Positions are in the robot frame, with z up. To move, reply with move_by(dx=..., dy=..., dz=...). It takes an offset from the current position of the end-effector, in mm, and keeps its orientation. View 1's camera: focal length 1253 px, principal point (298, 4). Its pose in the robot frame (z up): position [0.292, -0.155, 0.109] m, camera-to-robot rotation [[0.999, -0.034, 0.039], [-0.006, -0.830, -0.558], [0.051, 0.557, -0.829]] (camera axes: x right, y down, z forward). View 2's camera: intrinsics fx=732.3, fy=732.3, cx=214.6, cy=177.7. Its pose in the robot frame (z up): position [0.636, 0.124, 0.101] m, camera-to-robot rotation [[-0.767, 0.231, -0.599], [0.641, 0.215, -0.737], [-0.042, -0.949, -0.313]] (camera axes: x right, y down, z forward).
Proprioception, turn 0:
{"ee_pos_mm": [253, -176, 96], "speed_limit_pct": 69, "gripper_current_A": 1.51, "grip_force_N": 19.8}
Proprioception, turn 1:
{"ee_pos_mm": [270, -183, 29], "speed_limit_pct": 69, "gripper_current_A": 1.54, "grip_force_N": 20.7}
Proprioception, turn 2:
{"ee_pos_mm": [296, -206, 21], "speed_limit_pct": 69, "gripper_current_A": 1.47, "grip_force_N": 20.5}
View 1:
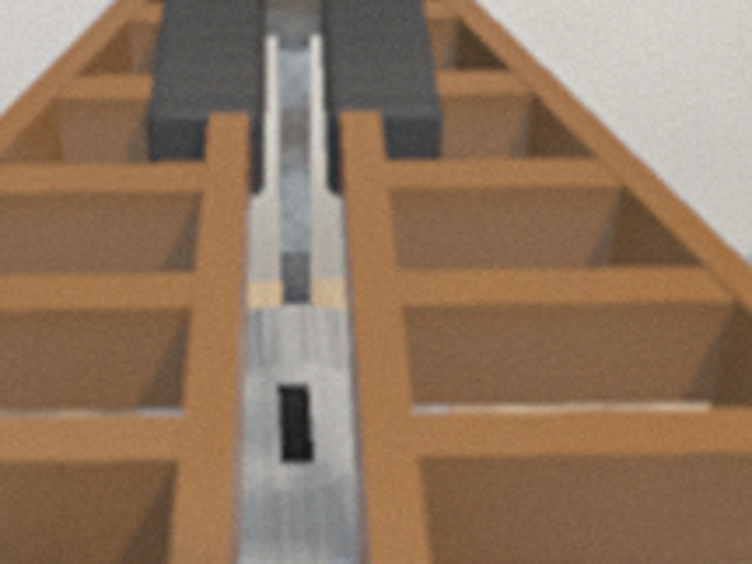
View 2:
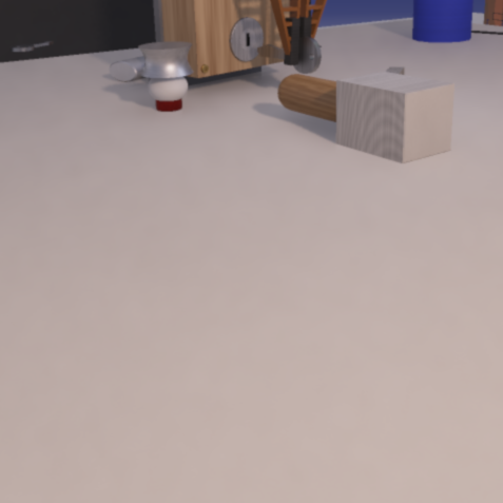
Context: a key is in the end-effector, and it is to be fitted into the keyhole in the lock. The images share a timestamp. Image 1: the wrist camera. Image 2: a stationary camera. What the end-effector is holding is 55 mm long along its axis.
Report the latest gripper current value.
1.47 A
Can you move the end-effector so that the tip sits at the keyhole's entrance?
move_by(dx=0, dy=-11, dz=6)
